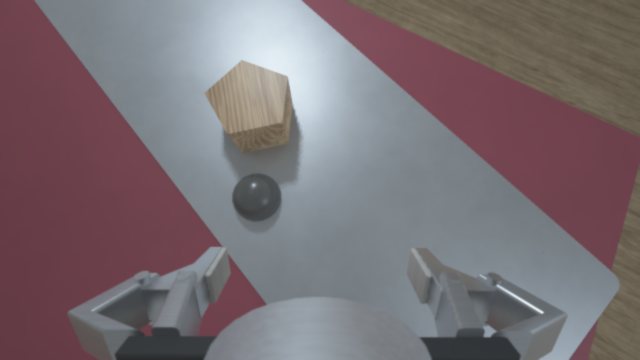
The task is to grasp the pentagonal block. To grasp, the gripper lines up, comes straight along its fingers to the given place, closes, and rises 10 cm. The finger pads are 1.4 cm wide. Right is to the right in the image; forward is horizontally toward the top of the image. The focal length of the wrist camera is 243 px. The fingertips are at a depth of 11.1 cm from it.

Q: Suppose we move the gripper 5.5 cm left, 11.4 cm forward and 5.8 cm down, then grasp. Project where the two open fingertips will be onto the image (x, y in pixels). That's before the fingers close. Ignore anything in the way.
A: (200, 109) and (301, 110)

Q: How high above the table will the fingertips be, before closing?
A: 2.5 cm

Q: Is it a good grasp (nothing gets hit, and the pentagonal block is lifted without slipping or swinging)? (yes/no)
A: yes

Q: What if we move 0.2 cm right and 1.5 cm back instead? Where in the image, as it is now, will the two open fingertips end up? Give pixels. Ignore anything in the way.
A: (231, 296) and (416, 297)

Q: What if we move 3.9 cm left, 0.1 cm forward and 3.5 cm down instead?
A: (184, 256) and (321, 256)
